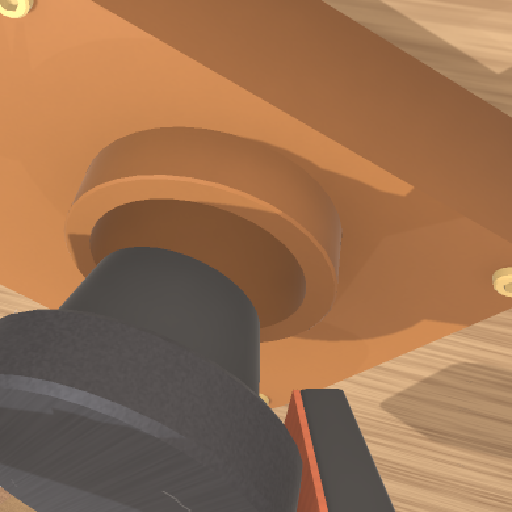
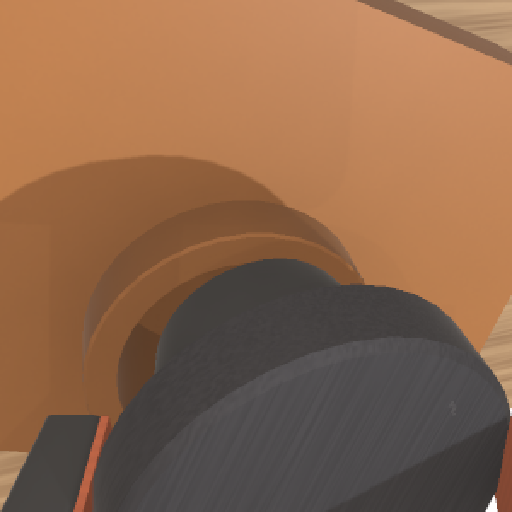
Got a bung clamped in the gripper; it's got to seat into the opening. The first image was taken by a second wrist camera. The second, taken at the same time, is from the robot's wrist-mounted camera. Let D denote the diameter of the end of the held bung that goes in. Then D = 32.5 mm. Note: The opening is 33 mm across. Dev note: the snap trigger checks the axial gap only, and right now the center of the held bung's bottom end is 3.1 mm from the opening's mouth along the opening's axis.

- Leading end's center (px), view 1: [174, 306]
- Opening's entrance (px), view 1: [193, 271]
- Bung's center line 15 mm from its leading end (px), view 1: [139, 396]
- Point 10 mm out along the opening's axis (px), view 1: [178, 331]
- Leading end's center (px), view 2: [256, 341]
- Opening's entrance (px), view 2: [240, 364]
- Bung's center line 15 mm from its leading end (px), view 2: [291, 426]
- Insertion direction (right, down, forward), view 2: [-0.32, -0.35, 0.88]
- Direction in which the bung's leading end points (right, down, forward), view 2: [-0.39, -0.40, 0.83]
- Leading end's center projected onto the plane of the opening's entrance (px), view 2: [252, 327]
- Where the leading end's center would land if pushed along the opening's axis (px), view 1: [179, 288]

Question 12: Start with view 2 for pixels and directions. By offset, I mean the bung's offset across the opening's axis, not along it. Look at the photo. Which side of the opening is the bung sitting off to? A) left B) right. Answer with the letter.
B

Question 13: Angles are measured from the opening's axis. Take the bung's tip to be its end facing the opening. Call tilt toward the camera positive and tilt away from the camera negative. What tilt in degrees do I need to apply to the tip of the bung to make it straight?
-5°

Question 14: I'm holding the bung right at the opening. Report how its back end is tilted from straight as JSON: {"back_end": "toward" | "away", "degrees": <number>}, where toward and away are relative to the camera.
{"back_end": "away", "degrees": 5}

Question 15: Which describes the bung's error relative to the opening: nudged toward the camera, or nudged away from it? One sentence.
It's nudged toward the camera.

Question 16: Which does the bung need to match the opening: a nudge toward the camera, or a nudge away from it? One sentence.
It needs a nudge away from the camera.

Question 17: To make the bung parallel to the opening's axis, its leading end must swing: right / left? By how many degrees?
4 degrees right

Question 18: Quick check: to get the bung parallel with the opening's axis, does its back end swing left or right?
Left

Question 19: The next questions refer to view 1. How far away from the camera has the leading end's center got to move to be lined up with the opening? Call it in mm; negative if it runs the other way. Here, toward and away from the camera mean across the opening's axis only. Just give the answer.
-6.0

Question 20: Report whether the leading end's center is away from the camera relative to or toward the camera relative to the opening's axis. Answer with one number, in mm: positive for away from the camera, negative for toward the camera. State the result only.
+6.0
